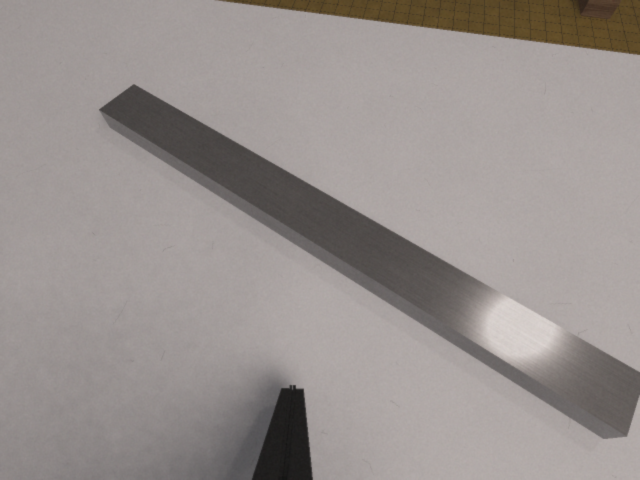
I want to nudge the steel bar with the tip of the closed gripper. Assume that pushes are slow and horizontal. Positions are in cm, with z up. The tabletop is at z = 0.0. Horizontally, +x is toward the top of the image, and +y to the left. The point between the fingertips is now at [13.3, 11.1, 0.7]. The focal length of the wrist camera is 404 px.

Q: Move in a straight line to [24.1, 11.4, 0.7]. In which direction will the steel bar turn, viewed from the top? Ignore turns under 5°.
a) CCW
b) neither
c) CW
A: c

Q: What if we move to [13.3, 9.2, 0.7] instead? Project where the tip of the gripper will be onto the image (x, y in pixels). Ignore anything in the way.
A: [351, 404]

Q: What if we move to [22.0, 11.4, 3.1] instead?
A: [291, 162]
